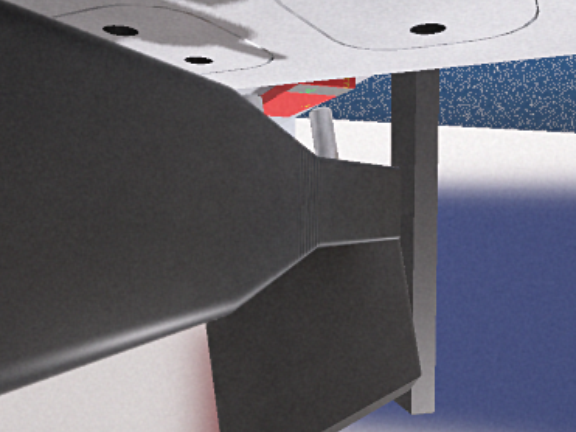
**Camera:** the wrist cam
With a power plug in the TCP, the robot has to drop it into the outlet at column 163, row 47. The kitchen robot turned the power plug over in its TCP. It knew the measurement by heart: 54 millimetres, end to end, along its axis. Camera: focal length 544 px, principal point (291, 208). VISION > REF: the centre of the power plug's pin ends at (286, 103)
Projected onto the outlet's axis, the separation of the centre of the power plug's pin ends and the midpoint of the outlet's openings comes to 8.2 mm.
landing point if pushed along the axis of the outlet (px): (287, 57)
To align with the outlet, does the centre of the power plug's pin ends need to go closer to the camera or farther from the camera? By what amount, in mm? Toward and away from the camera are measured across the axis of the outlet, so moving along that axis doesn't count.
closer, 2.7 mm
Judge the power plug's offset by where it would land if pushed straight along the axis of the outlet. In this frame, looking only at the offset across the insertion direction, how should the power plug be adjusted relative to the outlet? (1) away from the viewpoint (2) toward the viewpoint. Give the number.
2
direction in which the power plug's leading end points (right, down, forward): [-0.15, -0.99, 0.09]
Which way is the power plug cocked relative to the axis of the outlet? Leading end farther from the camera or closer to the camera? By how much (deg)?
farther, 7°
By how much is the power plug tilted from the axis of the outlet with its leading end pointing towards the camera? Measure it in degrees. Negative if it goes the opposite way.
-7
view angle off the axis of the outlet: 75°
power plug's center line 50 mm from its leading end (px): (329, 391)
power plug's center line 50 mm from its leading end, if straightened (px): (283, 386)
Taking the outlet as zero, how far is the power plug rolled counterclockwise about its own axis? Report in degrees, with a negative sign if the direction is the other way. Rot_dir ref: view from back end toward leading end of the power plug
13
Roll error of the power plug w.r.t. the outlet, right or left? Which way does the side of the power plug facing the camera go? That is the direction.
left
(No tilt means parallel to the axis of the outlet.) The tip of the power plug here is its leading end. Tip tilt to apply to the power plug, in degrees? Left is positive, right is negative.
-8°
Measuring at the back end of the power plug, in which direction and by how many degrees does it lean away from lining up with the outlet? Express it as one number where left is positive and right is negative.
-8°
